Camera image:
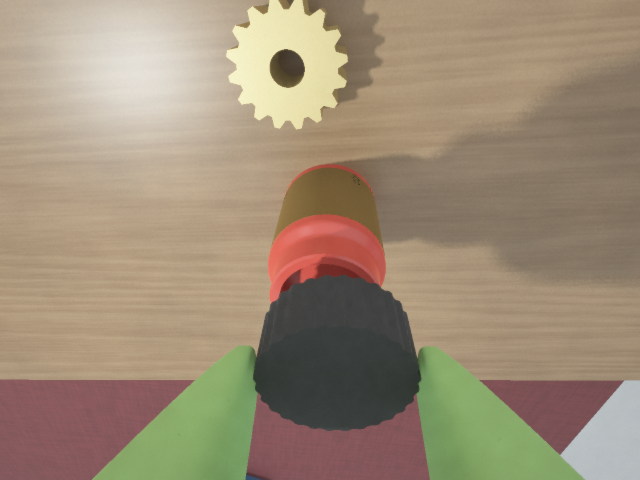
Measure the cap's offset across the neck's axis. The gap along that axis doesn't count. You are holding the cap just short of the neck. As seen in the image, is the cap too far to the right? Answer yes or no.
Yes
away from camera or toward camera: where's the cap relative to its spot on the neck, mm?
away from camera, 1 mm
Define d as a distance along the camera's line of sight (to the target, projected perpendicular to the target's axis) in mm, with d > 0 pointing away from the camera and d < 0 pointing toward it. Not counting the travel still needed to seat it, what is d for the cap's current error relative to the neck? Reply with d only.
1
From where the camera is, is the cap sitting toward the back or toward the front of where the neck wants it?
back
